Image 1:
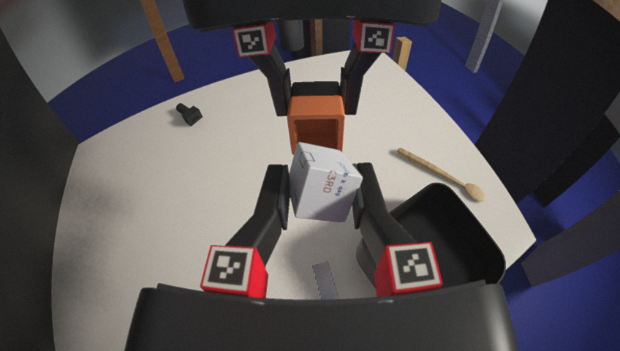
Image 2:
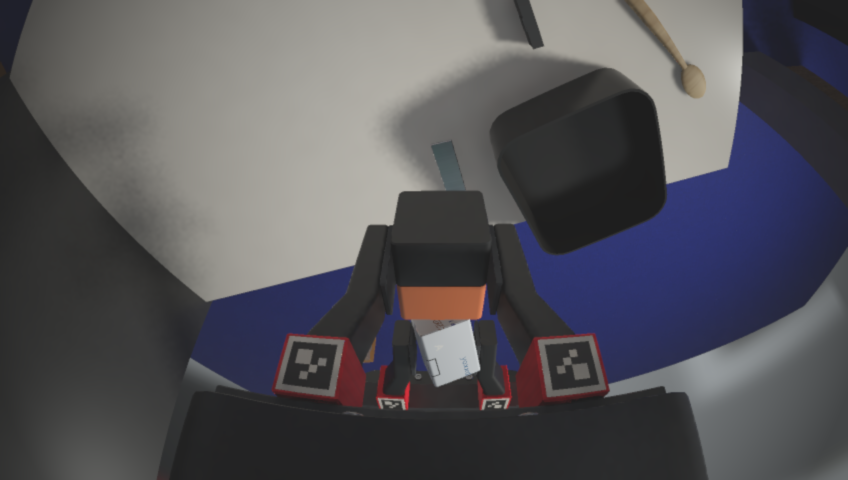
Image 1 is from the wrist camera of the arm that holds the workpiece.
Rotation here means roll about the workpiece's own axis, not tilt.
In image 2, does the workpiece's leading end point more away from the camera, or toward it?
toward

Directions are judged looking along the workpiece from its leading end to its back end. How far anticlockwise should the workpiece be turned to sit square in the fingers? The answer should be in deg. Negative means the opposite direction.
-17

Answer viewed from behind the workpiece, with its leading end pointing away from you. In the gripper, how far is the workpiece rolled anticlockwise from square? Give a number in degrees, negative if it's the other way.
-17

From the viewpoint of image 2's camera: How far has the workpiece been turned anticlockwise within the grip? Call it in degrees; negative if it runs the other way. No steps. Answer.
17

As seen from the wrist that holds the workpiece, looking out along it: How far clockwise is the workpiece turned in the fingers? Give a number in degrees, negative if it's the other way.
17
